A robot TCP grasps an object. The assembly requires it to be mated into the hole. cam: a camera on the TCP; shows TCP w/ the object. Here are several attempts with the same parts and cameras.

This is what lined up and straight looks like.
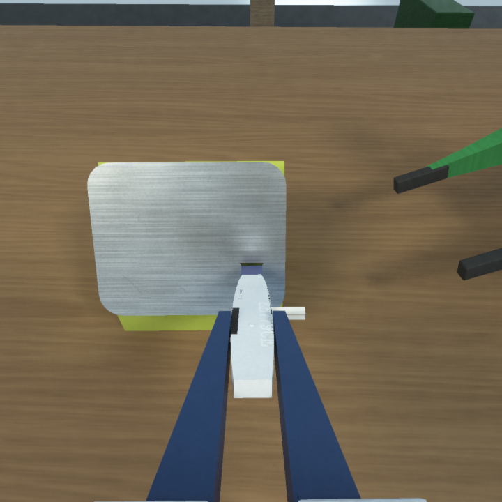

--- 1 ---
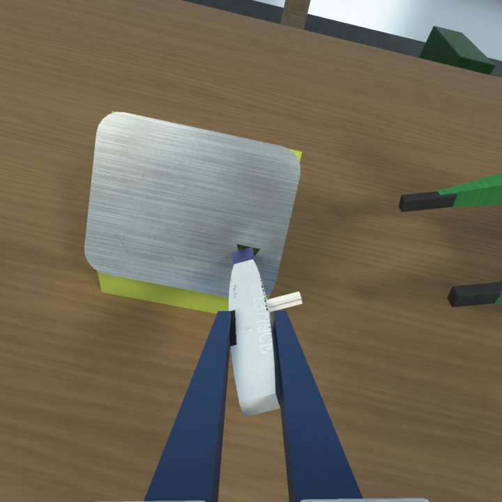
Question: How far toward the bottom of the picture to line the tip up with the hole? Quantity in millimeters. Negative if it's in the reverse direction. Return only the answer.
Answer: -0.5
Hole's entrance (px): [247, 251]

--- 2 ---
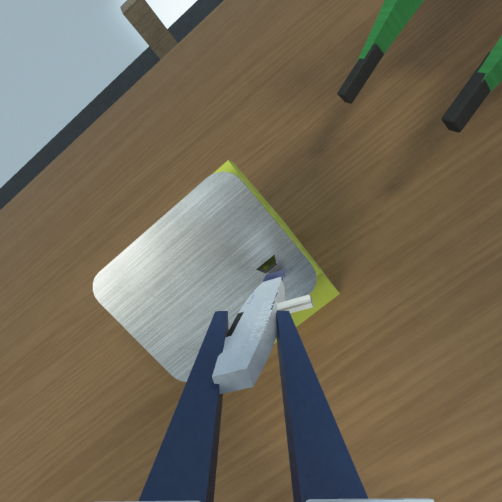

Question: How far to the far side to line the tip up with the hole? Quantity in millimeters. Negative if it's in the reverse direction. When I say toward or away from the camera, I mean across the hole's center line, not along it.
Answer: -4.1
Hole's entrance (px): [268, 265]

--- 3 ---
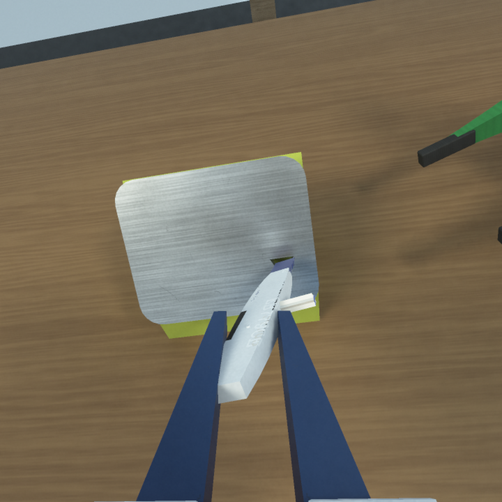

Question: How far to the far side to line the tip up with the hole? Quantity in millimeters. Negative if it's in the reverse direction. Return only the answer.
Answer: 0.7
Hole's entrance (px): [282, 262]
